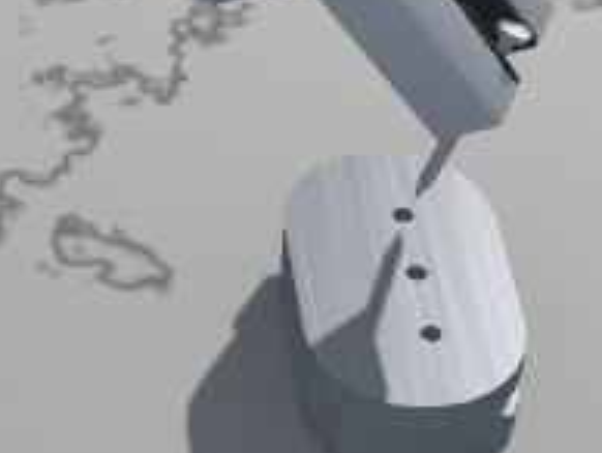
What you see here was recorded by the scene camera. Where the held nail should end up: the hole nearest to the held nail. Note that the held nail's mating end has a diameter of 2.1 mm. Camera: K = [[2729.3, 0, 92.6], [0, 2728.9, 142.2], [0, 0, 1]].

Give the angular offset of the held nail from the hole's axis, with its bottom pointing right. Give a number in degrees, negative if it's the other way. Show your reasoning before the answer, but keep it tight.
Bottom at (415, 197)
20 mm back along its center line: (483, 81)
If it were straight, that would be at (427, 82)
The difference has a component of 55.5 px right
At about 7.65 px/mm, that's 55.5 / 7.65 = 7.3 mm
Its upper end leans asin(7.3 / 20) = 21° that way, so its bottom points left
Answer: -21
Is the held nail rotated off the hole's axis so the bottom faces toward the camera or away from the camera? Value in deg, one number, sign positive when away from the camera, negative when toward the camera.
-11
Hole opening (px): (402, 214)
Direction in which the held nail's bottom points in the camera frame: [-0.39, 0.78, 0.49]
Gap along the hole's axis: 2.3 mm
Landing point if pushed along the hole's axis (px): (414, 210)
